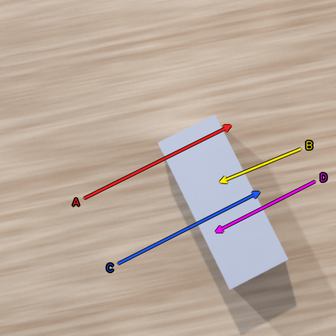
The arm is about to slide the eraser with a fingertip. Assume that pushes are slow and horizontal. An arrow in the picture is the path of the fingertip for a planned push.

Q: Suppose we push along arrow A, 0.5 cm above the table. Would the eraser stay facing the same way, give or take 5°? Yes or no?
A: No
